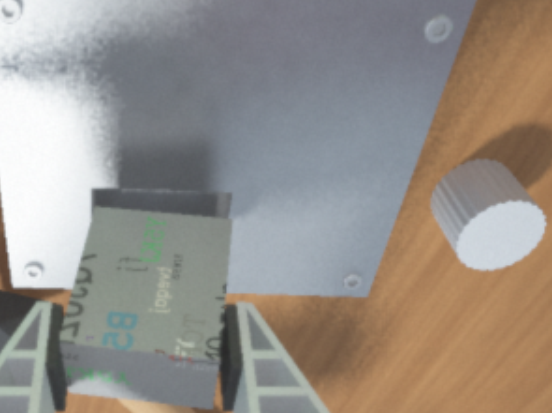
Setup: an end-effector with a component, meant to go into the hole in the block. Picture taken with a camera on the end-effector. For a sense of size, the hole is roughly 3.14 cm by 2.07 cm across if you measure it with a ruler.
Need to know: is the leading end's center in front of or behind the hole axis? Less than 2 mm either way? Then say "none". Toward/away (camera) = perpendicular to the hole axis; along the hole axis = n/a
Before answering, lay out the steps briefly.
Leading end at x=162, y=242, hole at x=159, y=228
Gap along the axis ≈ 12.6 mm
Pushed straight in, it lands at x=161, y=209
Its miss has a component of 19.2 px toward the viewer
Scale that way ≈ 3.7 px/mm
Offset = 19.2 / 3.7 = 5.2 mm
Answer: In front

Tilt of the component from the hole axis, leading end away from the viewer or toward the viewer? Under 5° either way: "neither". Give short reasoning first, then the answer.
If it were straight, the component would be seen about 36° from end-on
It's seen about 47° from end-on
Its back end leans 47 - 36 = 11° away from the viewer, so its leading end points toward the viewer
Answer: Toward

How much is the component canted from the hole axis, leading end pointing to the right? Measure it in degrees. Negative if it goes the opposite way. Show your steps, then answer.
Leading end at x=162, y=242
30 mm back along its center line: x=142, y=360
If it were straight, that would be at x=167, y=341
The difference has a component of 26.4 px to the left
At about 5.51 px/mm, that's 26.4 / 5.51 = 4.8 mm
Its back end leans asin(4.8 / 30) = 9° that way, so its leading end points to the right
Answer: +9

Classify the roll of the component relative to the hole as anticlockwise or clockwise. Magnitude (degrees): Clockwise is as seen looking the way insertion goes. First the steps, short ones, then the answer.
Across its leading end, its midline runs from x=97, y=236 to x=228, y=248
Matched to the hole, that would run from x=97, y=234 to x=228, y=250
So it's rolled about 3° anticlockwise
Answer: Anticlockwise, 3°

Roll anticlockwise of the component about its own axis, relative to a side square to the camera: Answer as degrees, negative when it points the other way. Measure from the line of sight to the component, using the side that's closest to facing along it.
+6

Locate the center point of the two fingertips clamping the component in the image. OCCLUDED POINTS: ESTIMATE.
x=144, y=328

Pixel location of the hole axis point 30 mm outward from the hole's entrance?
x=162, y=315
